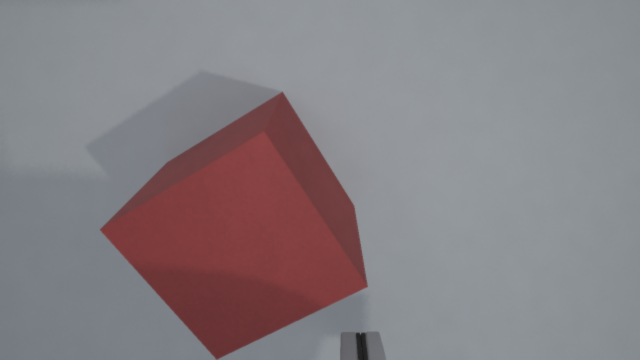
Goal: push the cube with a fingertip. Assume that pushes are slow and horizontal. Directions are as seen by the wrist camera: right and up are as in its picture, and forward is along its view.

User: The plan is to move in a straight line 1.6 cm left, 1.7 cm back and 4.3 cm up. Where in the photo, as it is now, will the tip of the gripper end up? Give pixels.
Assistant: (301, 204)

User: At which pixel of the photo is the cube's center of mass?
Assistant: (252, 215)

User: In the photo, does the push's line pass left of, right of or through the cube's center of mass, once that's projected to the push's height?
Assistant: Right of it

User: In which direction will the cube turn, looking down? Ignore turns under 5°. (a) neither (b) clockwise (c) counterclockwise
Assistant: c
